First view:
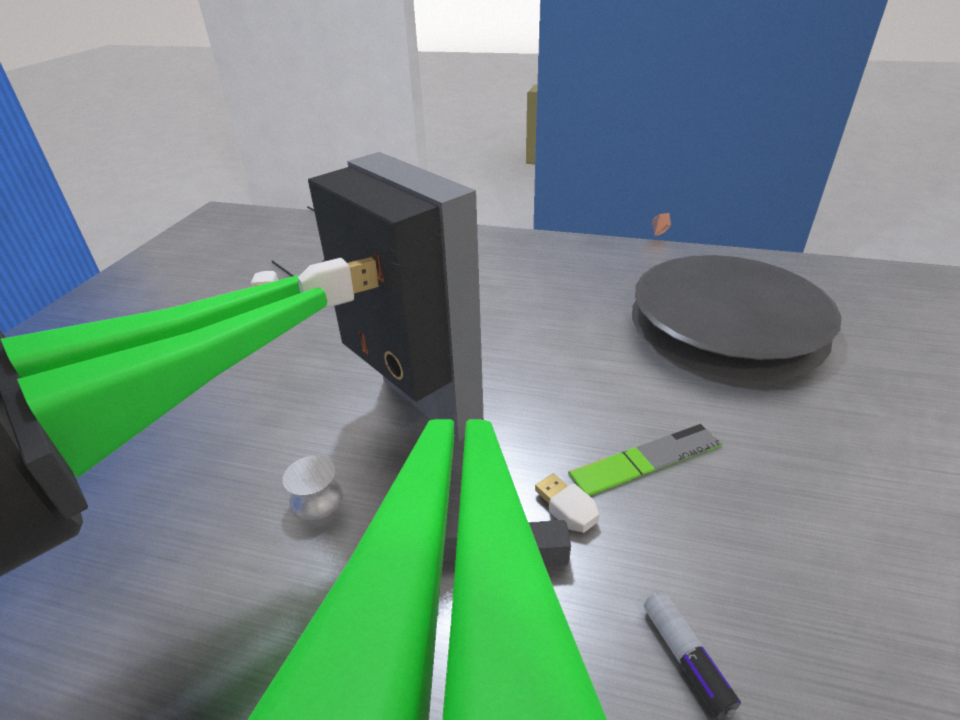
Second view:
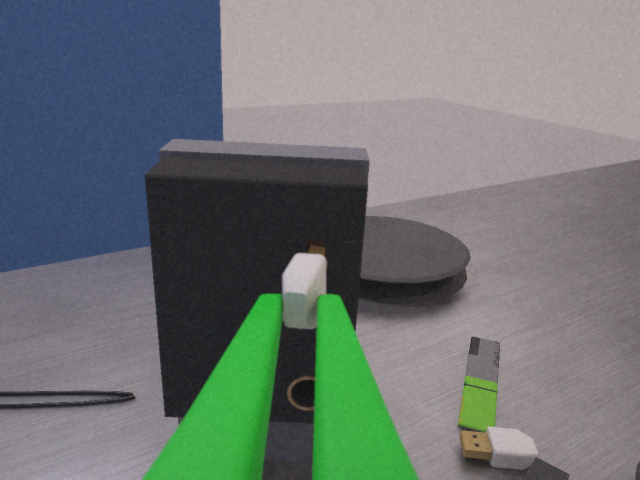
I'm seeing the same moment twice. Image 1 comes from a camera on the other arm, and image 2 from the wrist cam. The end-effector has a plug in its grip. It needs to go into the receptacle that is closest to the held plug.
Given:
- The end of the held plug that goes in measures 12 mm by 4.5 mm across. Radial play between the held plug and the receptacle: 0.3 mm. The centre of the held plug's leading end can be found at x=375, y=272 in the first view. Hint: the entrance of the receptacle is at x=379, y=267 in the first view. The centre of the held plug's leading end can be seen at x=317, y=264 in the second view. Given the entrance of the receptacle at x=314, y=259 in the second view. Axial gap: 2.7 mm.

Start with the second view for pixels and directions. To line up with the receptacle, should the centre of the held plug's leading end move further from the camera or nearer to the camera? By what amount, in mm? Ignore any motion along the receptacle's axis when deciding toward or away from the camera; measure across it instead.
0 mm

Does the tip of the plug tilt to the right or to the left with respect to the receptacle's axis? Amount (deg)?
10 degrees right

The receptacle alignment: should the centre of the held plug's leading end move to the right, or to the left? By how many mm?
1 mm left

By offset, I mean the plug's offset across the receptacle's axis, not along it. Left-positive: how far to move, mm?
1 mm

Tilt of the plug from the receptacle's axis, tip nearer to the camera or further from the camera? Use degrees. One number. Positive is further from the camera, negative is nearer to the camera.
3
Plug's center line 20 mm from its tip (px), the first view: x=329, y=283
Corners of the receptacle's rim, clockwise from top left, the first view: x=373, y=252, x=380, y=256, x=384, y=282, x=377, y=278
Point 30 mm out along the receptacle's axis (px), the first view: x=315, y=293
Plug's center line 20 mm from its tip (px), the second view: x=304, y=291
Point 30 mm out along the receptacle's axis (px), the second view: x=312, y=307
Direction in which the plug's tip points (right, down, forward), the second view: [0.18, -0.33, 0.93]
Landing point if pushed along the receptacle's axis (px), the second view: x=317, y=260
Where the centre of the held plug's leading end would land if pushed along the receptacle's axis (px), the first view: x=380, y=269
